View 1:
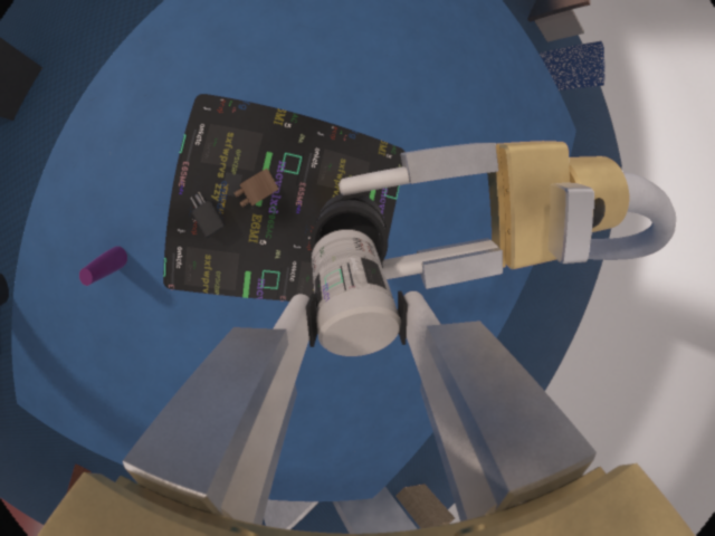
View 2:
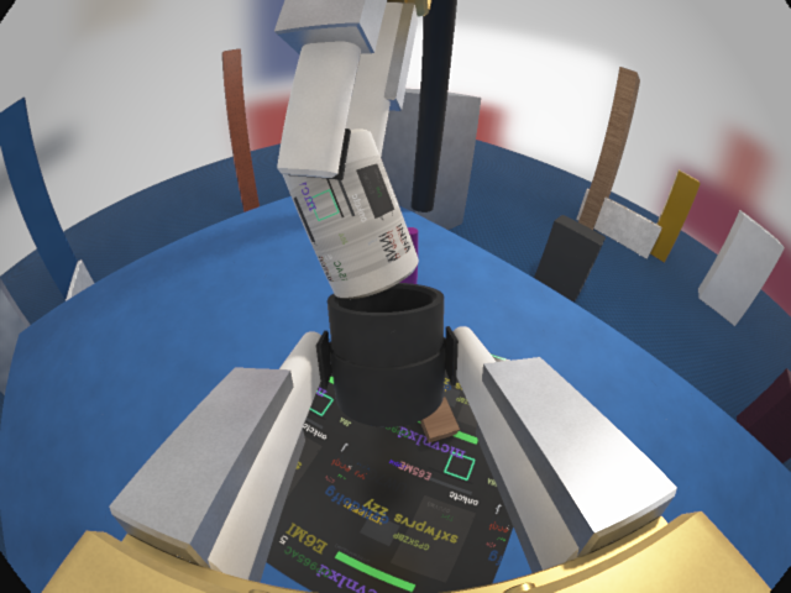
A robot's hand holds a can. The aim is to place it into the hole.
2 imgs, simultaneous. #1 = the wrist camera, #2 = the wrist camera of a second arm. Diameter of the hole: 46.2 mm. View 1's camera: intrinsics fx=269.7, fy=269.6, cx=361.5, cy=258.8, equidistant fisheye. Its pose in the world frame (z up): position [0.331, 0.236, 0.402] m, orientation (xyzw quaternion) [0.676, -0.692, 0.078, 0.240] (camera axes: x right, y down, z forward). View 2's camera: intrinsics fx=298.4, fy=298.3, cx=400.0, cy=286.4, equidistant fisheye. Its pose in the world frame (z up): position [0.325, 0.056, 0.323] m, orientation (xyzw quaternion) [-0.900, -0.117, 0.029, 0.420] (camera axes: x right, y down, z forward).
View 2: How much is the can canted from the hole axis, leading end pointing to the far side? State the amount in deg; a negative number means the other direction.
5.8
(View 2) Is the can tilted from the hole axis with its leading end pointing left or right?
Right
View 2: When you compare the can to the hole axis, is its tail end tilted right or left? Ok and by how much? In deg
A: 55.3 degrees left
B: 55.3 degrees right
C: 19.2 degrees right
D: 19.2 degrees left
D
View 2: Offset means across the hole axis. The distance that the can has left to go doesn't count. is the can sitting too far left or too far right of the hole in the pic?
too far left
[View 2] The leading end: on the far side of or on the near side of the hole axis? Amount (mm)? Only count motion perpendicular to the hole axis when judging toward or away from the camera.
Far side, 4.6 mm
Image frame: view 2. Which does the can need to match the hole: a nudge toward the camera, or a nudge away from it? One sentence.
It needs a nudge toward the camera.
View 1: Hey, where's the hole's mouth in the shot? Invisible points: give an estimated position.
[349, 244]
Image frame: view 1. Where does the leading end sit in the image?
[343, 254]
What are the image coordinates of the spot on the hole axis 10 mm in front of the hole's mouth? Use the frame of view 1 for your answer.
[348, 249]
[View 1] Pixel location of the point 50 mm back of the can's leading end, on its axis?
[355, 309]
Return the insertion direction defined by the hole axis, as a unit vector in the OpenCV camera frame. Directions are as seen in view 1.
[-0.01, -0.39, 0.92]
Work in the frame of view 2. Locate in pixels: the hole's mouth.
[385, 296]
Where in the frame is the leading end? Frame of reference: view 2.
[377, 278]
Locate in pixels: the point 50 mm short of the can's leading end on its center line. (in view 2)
[338, 183]
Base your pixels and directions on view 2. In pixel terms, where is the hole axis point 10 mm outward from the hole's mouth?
[384, 275]
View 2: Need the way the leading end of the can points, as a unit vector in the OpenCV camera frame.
[0.34, 0.88, 0.34]
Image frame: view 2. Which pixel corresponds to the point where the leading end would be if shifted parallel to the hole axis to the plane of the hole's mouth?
[377, 293]
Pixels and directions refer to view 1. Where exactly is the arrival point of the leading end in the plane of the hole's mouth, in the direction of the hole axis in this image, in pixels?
[344, 250]
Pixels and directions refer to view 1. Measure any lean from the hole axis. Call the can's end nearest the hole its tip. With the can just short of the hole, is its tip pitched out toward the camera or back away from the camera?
Out toward the camera
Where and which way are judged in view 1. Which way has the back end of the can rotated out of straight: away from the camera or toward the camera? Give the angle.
Away from the camera, 16.2°
